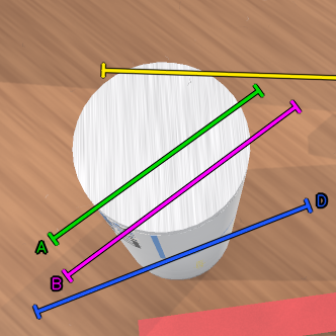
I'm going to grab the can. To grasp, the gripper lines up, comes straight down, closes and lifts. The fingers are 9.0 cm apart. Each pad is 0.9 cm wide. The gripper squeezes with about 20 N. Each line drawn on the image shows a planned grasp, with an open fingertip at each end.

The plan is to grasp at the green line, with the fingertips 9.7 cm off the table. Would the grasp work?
Yes.
